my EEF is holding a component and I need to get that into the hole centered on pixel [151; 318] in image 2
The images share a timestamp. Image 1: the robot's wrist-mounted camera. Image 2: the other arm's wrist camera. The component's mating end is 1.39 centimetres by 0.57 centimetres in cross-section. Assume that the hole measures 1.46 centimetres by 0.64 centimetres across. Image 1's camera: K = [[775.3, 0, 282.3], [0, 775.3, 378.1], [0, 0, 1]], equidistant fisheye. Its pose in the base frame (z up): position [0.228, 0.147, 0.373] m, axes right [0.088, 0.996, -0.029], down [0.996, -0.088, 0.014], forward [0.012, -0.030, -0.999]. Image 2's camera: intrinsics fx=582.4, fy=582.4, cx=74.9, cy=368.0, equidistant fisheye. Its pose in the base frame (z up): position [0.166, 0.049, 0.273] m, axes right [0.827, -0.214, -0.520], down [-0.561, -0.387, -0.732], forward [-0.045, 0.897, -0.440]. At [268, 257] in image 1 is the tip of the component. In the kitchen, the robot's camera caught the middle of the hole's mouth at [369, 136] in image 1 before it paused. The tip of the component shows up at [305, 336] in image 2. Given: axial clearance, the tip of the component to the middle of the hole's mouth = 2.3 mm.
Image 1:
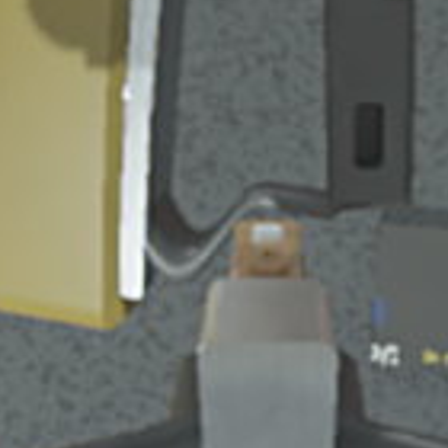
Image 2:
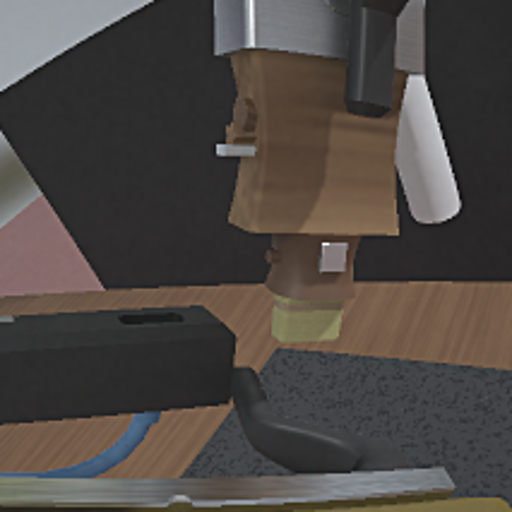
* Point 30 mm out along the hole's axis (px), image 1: [390, 178]
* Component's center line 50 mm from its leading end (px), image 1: [268, 375]
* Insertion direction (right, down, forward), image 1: [-0.02, -0.53, 0.85]
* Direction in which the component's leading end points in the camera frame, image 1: [-0.02, -0.52, 0.85]
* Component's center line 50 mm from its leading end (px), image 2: [322, 81]
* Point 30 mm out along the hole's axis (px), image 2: [155, 182]
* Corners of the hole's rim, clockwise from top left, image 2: [116, 315], [177, 312], [187, 321], [122, 325]
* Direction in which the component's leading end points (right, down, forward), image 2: [0.02, 0.91, 0.40]
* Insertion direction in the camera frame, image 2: [0.01, 0.92, 0.40]
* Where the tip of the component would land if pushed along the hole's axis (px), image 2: [303, 347]
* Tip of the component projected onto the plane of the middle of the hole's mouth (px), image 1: [268, 253]
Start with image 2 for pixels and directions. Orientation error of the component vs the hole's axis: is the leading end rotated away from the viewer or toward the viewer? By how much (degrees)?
Away, 1 deg
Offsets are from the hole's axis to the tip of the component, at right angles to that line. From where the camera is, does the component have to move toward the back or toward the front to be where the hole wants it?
back
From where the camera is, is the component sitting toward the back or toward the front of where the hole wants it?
front
